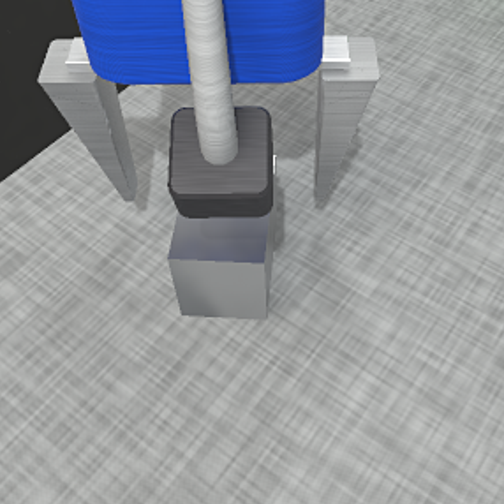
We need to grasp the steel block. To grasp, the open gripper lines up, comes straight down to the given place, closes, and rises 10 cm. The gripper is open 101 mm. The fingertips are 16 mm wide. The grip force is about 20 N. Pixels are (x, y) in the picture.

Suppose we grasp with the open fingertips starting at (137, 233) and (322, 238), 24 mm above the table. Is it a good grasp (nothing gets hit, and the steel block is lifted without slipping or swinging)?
Yes.
